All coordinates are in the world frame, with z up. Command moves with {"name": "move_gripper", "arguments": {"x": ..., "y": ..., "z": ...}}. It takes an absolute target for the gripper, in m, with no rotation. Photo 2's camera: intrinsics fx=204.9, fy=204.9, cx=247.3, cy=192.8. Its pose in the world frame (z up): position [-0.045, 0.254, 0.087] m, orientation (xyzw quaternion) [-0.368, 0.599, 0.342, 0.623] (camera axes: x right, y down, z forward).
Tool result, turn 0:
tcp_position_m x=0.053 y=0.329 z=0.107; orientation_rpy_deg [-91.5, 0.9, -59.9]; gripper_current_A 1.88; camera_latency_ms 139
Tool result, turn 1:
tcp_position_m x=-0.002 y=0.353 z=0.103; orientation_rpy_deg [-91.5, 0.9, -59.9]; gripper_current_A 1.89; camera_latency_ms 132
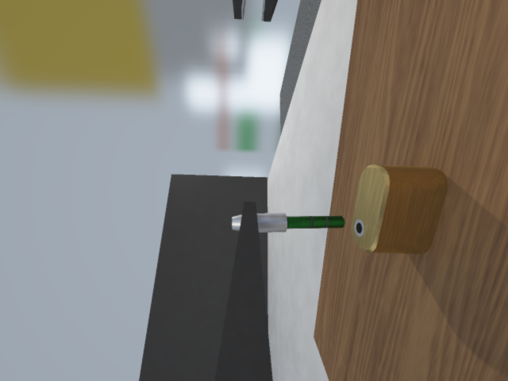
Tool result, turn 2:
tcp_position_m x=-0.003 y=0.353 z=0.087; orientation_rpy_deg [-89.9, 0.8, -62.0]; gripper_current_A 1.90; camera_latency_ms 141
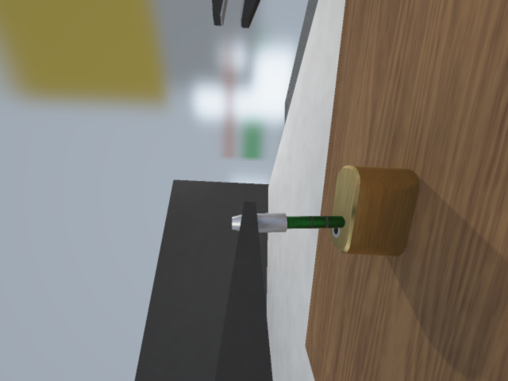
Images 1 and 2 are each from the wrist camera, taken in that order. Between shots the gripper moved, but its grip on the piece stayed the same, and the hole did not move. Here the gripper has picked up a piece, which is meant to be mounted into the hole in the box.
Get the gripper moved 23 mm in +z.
{"name": "move_gripper", "arguments": {"x": -0.003, "y": 0.353, "z": 0.110}}

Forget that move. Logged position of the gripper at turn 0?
x=0.053 y=0.329 z=0.107

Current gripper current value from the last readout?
1.90 A
